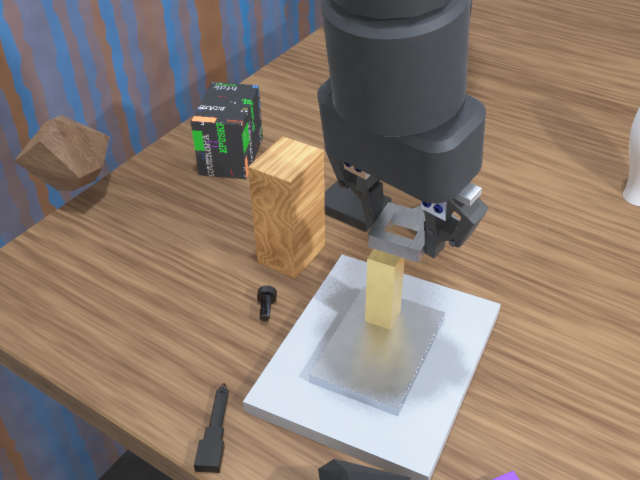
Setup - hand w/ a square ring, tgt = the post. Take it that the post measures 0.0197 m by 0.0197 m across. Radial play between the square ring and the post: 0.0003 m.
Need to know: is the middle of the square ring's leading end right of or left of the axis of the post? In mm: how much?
10 mm right
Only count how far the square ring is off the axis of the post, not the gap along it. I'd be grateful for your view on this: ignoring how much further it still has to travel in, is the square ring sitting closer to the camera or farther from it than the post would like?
closer
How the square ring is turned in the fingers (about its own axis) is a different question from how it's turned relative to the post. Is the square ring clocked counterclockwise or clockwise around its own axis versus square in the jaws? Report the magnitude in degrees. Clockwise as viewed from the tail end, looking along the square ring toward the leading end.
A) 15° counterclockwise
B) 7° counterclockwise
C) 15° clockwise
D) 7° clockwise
A
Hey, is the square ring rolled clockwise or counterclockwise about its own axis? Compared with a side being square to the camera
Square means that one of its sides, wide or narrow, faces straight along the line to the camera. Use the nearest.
clockwise
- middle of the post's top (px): x=386, y=253
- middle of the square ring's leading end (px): x=402, y=237
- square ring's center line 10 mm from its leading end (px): x=403, y=226
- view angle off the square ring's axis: 48°
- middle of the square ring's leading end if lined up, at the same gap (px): x=387, y=231
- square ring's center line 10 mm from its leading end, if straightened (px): x=403, y=226
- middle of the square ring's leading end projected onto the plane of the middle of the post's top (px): x=400, y=260
